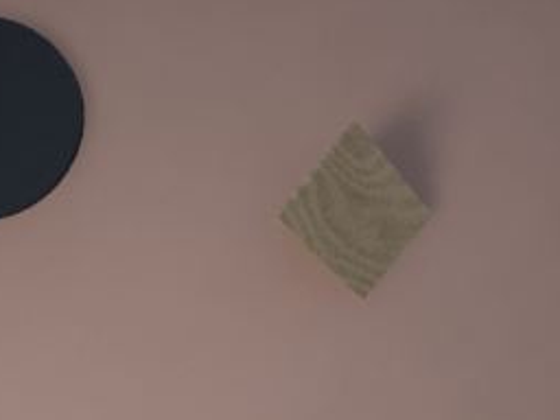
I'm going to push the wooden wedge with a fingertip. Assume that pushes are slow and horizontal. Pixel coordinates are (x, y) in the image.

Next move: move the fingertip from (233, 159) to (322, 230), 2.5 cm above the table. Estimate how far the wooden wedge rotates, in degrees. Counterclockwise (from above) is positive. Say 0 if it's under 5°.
47
